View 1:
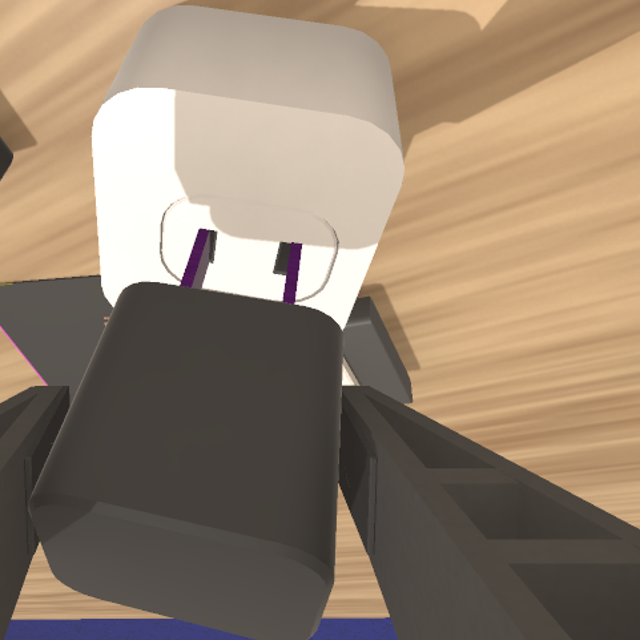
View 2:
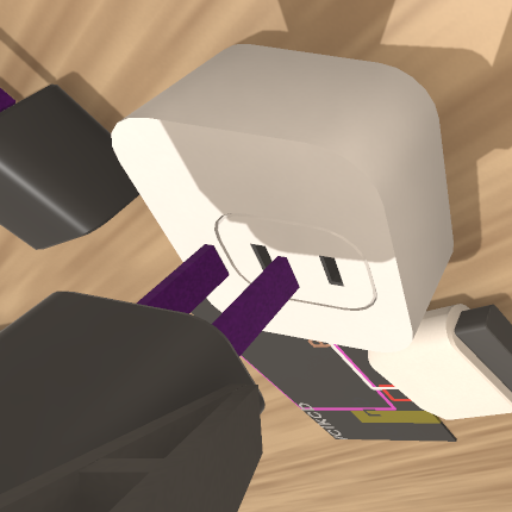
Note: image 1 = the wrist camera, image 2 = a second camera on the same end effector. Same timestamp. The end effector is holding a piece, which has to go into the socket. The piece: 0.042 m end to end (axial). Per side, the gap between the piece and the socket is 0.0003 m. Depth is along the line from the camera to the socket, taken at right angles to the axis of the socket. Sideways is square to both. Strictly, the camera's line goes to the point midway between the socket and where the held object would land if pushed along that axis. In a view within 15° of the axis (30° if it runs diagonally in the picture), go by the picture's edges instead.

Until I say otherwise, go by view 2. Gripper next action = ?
Swing the piece's rear end 5 degrees right, pivoting on its tip. Roll it 5 degrees clockwise, as seen from its rear end. Move the piece 6 mm right and 7 mm farther from the camera. Then push it straight in.
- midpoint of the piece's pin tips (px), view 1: [249, 251]
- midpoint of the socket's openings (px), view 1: [245, 252]
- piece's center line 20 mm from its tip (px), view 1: [222, 367]
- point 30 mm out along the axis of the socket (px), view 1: [220, 427]
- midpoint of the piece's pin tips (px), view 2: [254, 264]
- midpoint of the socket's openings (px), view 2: [298, 265]
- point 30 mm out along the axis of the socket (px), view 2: [183, 422]
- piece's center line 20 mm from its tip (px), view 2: [149, 368]
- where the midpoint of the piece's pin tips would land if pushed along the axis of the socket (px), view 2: [283, 228]
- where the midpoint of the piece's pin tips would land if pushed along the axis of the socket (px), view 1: [254, 211]
